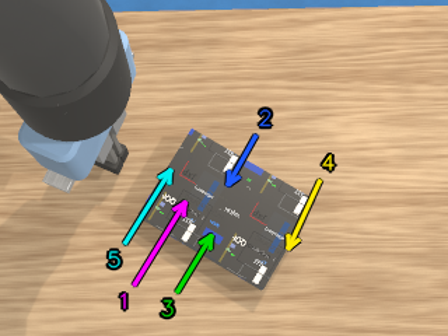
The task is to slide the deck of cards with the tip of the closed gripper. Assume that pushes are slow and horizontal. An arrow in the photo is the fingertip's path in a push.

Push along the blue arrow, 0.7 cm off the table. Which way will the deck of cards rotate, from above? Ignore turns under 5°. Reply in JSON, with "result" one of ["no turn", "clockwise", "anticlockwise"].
{"result": "anticlockwise"}
